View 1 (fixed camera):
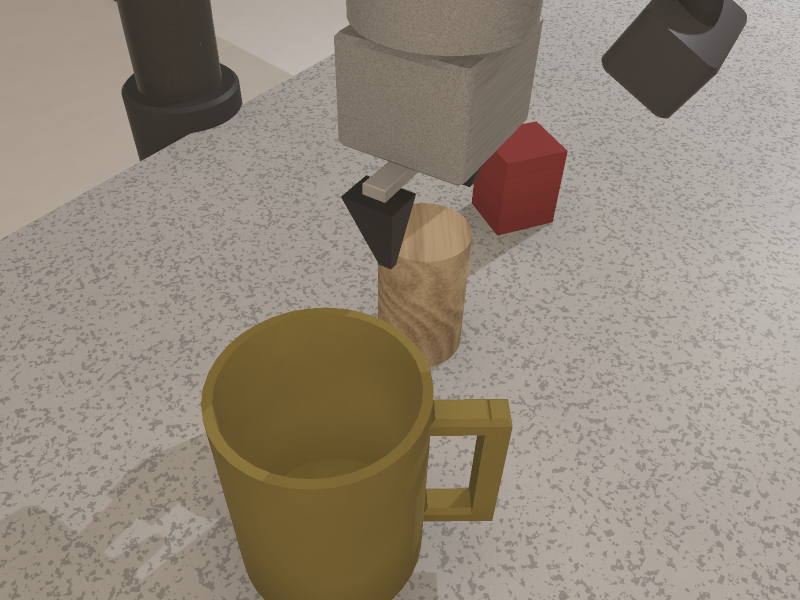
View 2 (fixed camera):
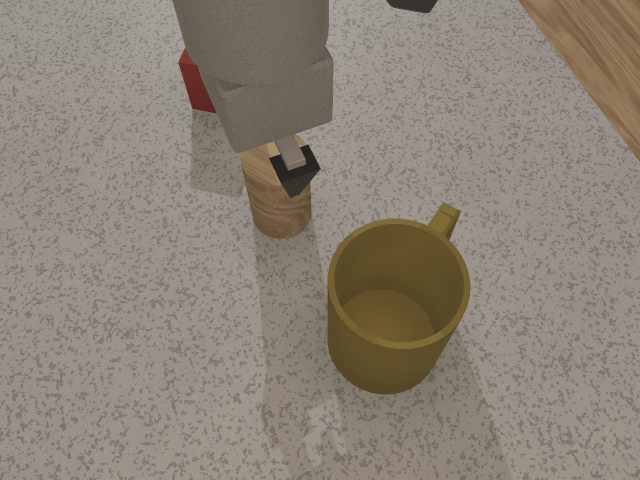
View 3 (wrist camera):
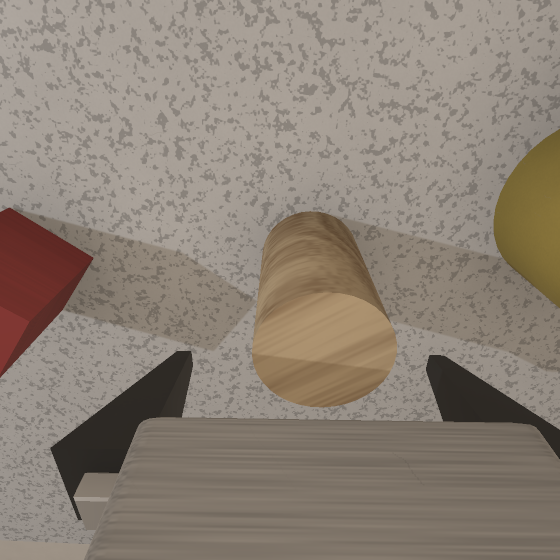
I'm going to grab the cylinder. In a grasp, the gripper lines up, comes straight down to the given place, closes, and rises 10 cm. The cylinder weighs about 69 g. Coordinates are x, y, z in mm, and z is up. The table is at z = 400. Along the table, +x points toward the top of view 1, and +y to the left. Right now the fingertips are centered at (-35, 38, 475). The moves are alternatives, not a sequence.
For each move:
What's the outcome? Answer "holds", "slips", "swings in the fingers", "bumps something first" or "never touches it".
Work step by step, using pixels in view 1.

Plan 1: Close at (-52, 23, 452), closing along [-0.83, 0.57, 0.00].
Open fingertips: (418, 326) and (495, 244)
Their height above the table: 52 mm
Way in: clear.
The fingers overlap it by 21 mm from their tips.
They meet a corner or a slope.
That's too steep for friction to hold.
Answer: slips

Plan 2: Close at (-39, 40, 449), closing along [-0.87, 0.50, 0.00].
Open fingertips: (386, 312) and (455, 230)
Their height above the table: 49 mm
Way in: clear.
The fingers overlap it by 24 mm from their tips.
Width at the pads: 44 mm
Once gripped, the pads press on it head-on.
Weight: about 69 g
Center of mass: (421, 287), 1 mm horizontally from the middle of where it's gripped
The pads can hold that.
Answer: holds
